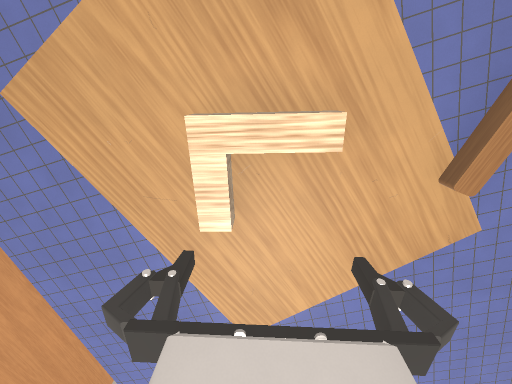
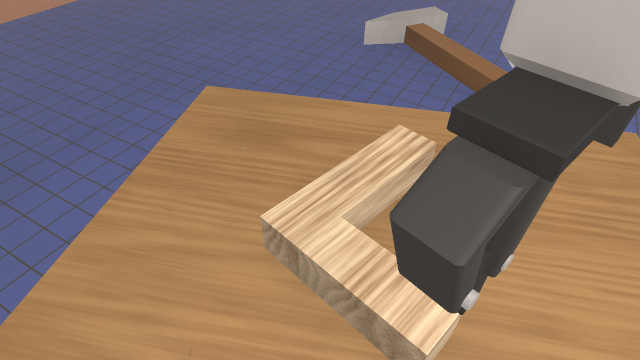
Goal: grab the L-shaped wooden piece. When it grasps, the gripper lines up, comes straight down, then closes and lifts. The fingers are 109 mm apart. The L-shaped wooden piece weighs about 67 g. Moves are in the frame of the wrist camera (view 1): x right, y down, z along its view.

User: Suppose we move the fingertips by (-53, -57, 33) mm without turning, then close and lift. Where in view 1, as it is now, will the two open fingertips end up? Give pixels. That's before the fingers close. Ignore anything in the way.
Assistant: (142, 178) and (272, 182)

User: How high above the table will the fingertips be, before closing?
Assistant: 8 mm

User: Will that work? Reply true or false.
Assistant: true
